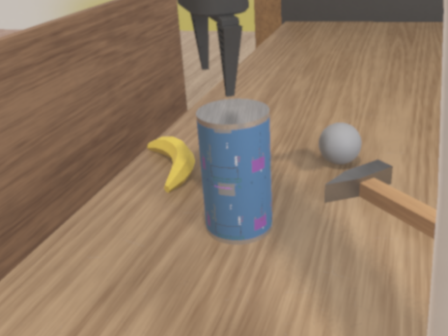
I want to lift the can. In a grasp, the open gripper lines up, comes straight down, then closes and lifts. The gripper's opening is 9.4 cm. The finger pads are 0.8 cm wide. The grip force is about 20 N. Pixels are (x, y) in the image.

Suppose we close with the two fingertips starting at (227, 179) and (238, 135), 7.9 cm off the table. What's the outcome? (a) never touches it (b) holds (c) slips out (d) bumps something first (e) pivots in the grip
b
